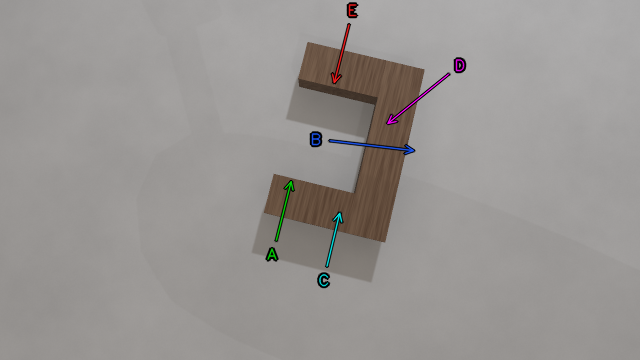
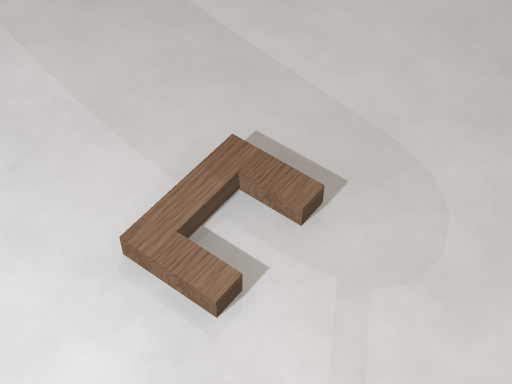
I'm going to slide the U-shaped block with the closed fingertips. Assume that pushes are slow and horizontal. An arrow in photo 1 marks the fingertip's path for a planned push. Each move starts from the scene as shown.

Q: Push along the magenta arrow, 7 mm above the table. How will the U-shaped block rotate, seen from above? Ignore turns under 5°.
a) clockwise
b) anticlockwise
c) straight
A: b

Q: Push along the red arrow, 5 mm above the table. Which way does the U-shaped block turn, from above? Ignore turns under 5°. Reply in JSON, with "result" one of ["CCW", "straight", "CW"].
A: {"result": "CCW"}
